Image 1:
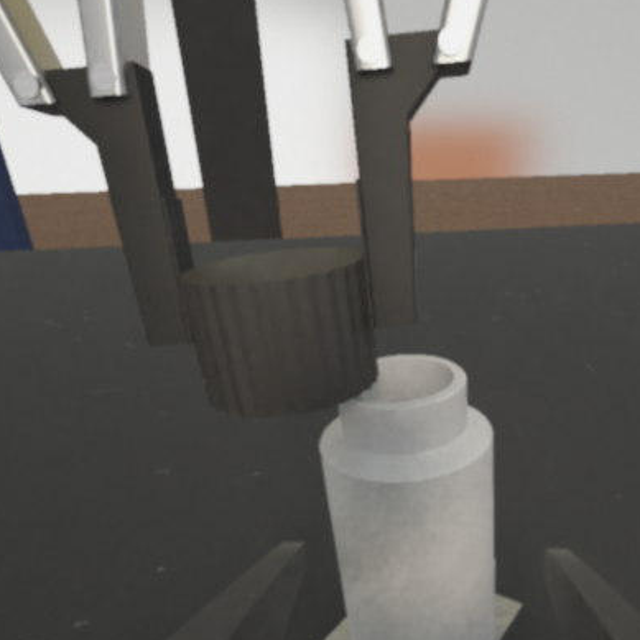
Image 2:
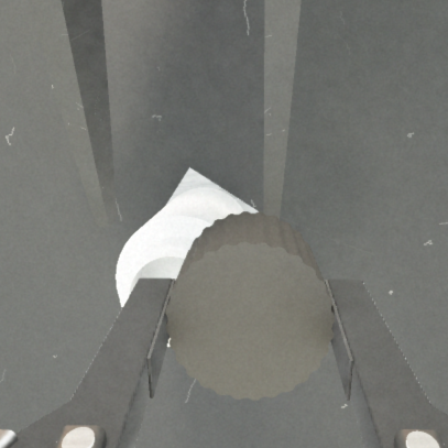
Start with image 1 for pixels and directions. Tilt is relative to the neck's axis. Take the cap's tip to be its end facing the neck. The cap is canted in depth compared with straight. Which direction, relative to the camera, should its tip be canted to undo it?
Away from the camera
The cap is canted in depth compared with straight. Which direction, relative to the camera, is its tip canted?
Toward the camera
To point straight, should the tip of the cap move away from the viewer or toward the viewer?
away
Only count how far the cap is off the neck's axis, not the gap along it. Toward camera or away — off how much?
5.3 mm toward the camera.
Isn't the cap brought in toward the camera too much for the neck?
Yes
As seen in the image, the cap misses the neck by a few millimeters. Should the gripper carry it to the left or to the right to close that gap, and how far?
To the right, 25.2 mm
